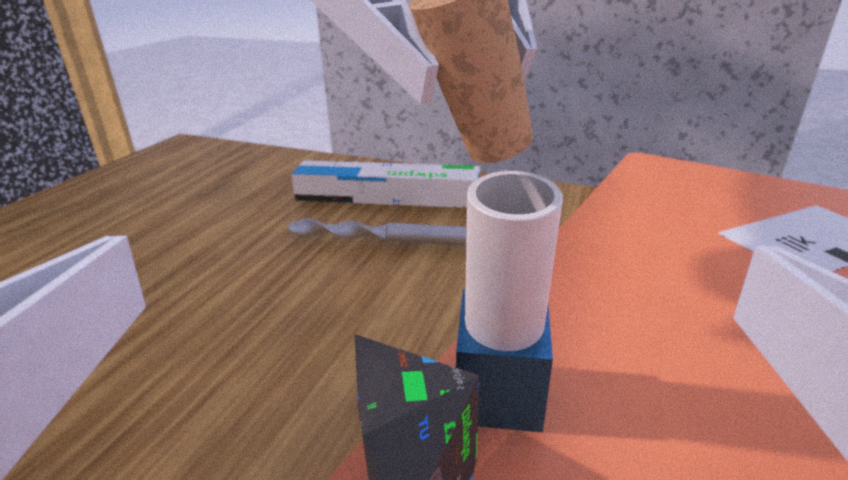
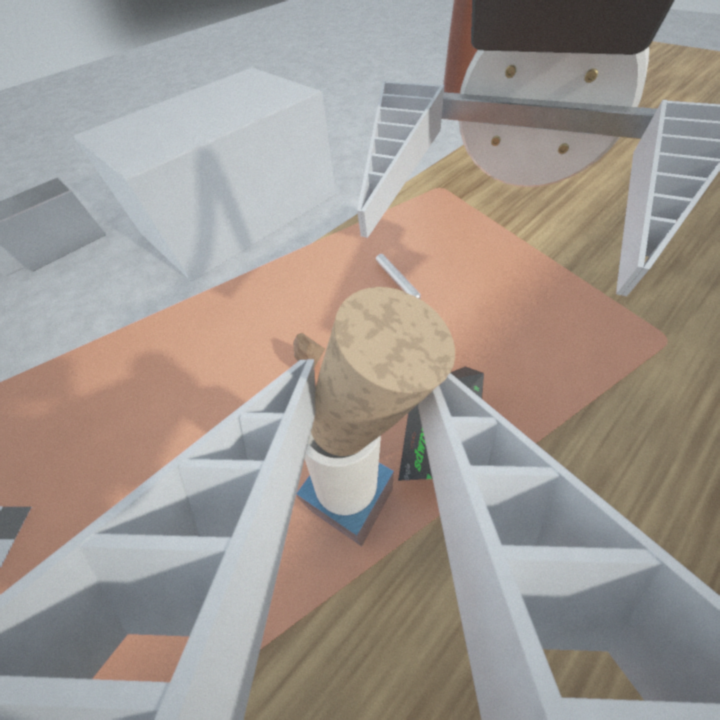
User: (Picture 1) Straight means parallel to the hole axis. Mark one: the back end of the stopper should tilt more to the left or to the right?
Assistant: right
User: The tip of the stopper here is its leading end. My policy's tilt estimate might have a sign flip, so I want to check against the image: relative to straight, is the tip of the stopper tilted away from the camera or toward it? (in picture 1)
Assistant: The tip is tilted away from the camera.
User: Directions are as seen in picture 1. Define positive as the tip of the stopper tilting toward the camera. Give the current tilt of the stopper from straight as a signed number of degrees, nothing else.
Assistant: -4
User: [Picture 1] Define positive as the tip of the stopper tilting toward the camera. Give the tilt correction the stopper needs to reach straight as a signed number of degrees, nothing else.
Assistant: 4
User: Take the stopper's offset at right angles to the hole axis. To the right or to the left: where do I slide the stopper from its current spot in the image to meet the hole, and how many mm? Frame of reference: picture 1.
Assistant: To the right, 5.0 mm
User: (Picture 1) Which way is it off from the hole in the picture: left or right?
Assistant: Left
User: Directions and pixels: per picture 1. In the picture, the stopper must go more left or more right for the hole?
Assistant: More right
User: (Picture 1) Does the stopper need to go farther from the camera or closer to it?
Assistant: Closer to the camera, by 4.5 mm.
